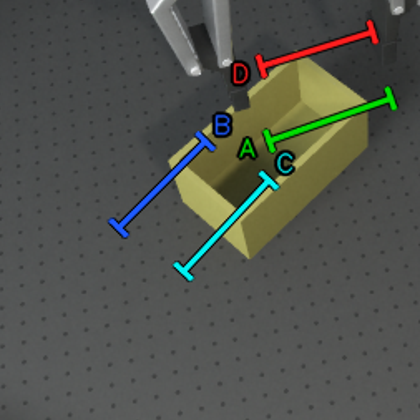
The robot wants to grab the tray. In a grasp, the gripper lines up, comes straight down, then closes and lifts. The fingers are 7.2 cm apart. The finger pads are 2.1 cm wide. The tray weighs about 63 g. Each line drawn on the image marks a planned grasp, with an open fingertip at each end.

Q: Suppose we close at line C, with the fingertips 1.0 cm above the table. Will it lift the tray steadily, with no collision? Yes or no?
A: Yes
